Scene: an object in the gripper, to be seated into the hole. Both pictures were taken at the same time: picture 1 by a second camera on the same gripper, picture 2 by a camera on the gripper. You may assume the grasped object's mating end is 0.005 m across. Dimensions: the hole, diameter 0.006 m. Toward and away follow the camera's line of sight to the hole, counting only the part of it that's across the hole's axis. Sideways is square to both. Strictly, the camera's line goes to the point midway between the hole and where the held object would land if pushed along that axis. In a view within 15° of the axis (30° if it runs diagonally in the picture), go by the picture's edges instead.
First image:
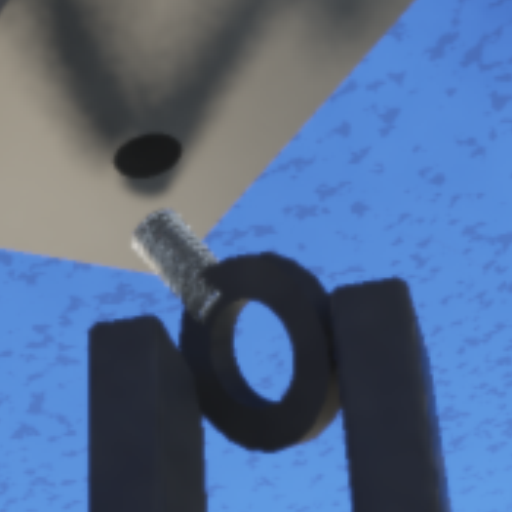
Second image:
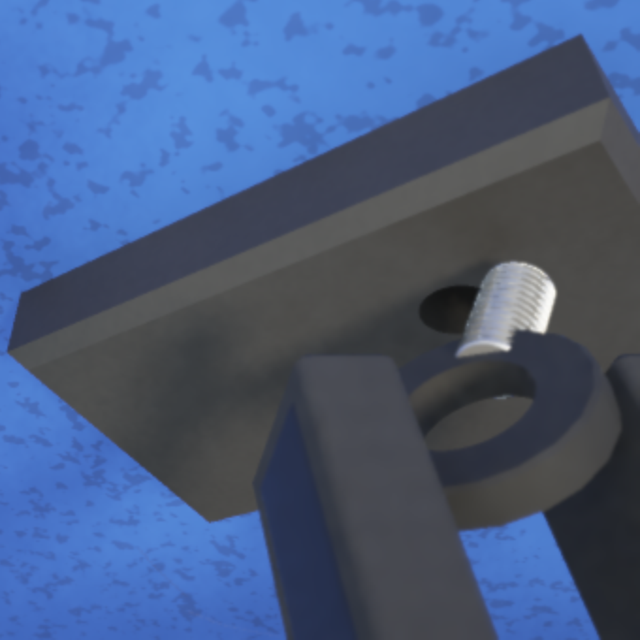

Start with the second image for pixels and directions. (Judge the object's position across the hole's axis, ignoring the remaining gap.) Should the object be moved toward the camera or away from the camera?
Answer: away from the camera
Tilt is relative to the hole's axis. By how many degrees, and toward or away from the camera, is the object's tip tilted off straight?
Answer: 16 degrees, away from the camera.
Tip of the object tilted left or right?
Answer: Right
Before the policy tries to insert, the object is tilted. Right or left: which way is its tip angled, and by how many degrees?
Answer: Right, 18 degrees
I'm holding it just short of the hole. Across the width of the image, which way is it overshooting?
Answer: To the right.
